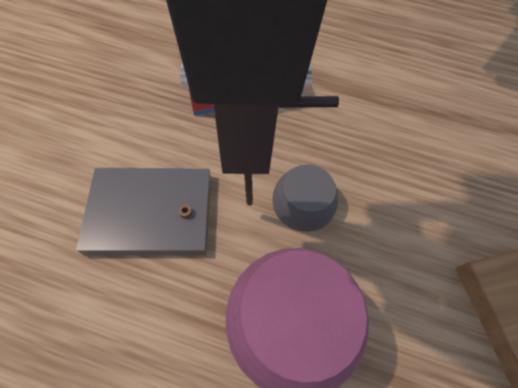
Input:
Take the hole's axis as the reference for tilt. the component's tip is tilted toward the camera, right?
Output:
no

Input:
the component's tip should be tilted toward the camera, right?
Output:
yes

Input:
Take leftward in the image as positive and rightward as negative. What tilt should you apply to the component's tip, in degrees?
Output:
2°

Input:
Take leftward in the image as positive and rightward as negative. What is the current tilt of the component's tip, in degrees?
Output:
-2°

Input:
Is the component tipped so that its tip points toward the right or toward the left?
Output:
Its tip points toward the right.

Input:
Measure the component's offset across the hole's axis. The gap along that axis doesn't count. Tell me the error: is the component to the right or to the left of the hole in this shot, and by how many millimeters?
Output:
To the right, 32.5 millimeters

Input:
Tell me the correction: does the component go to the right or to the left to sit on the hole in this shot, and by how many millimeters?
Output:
To the left, 32.5 millimeters

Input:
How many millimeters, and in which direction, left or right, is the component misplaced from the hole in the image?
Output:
32.5 mm, right
